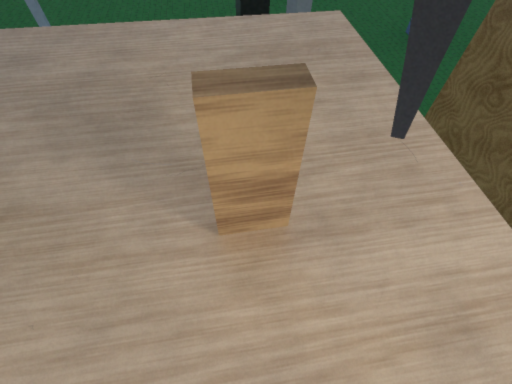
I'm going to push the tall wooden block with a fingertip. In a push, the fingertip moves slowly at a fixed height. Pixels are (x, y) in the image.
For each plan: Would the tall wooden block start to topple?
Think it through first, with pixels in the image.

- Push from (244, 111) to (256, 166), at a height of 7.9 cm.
Center of mass: (252, 169)
The push is 7.9 cm up, and the edge of the base is 1.0 cm past the center of mass.
Tipping takes table friction over about 0.1, and most tables have more.
Answer: Yes.
